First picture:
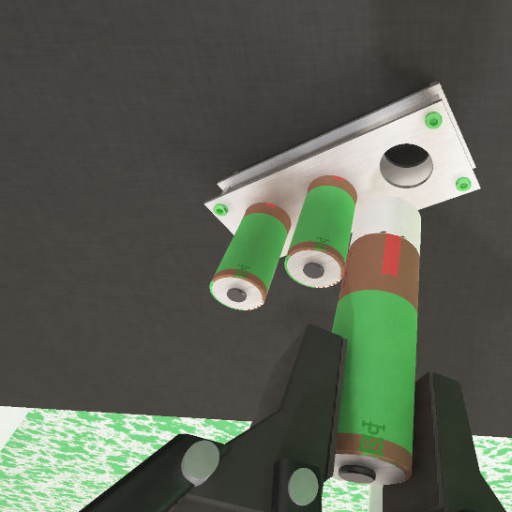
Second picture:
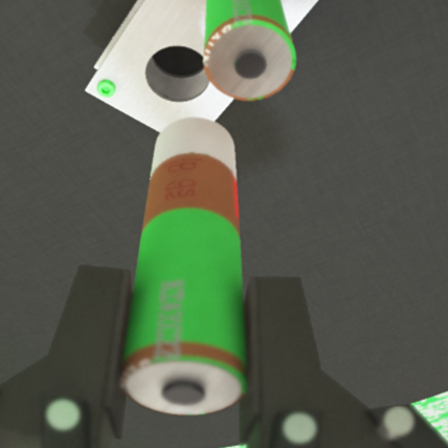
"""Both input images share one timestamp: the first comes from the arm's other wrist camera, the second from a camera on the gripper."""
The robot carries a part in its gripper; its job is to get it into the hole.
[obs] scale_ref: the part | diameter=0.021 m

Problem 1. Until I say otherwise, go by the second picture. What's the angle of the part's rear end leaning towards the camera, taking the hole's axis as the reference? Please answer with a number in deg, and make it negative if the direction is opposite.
4
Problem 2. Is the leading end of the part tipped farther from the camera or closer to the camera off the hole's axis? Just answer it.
farther
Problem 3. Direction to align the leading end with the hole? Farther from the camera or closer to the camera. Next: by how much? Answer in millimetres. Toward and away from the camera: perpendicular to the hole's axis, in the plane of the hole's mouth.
0 mm
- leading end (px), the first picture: (388, 219)
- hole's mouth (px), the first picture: (406, 167)
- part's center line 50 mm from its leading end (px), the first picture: (369, 370)
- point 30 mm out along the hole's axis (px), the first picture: (405, 215)
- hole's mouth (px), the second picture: (177, 74)
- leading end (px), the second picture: (194, 149)
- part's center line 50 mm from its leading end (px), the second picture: (187, 299)
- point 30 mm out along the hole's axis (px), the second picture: (171, 131)
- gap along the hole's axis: 37 mm
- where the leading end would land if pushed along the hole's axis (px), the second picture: (198, 77)
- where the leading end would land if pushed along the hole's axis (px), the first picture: (392, 158)
